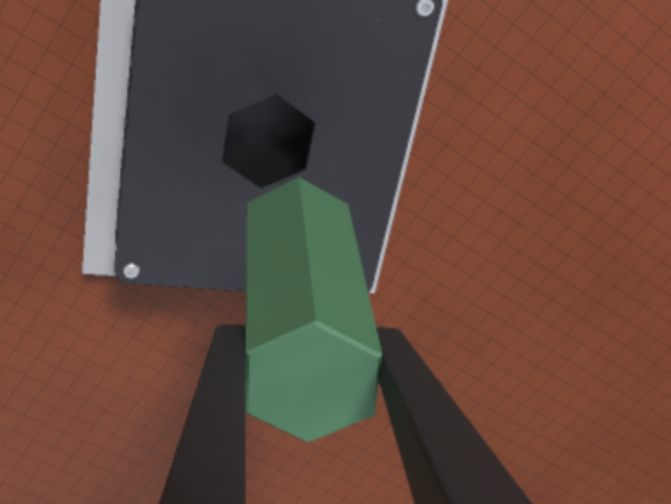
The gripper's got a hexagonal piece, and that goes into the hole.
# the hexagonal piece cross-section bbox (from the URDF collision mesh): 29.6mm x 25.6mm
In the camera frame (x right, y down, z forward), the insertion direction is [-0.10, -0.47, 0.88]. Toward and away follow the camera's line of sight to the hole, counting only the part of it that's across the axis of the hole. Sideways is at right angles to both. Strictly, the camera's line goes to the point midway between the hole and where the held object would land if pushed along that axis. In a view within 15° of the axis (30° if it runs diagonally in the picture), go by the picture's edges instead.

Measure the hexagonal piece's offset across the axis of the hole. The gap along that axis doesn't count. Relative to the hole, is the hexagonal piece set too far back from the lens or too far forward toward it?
Too far back from the lens, 6.7 mm.

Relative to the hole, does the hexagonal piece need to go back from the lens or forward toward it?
Forward toward the lens, 6.7 mm.

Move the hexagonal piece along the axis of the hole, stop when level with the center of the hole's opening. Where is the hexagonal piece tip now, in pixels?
[270, 163]

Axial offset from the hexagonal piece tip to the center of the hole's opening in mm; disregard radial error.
44.1 mm

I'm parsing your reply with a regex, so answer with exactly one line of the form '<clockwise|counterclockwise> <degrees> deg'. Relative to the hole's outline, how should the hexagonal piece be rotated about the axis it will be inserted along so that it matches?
clockwise 8 deg

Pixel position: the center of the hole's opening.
[268, 142]

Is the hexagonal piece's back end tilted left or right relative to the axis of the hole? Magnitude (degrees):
left, 7°

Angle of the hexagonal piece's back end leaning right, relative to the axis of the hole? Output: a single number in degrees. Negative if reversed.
-7

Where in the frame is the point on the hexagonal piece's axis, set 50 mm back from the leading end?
[307, 340]

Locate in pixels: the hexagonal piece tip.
[296, 228]
